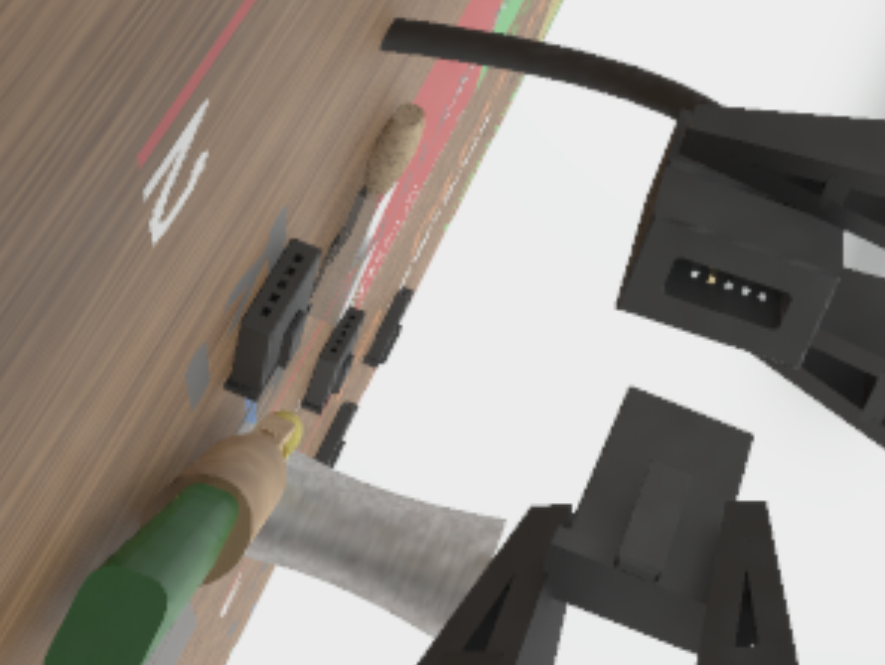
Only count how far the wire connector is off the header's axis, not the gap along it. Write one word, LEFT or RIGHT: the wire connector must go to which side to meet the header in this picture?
RIGHT
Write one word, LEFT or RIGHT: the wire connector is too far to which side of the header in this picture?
LEFT
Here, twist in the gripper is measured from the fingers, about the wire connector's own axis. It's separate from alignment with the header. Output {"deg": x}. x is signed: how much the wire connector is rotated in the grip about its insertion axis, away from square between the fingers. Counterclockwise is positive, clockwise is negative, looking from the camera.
{"deg": -22}
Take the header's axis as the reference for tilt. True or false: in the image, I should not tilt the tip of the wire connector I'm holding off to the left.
False
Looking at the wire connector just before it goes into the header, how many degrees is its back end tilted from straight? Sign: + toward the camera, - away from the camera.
+3°
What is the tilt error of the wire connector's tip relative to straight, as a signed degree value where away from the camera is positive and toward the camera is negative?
+3°
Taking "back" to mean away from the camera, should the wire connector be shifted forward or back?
forward
